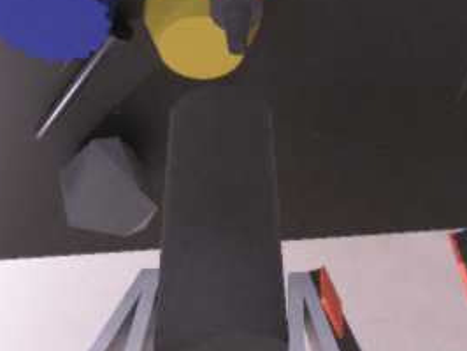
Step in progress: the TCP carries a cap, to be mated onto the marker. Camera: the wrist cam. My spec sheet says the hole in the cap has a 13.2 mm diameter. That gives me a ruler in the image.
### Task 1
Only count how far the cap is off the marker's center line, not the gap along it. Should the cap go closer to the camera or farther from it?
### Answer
Farther
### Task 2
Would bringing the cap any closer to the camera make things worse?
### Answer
Yes
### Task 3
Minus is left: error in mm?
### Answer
-3.2 mm
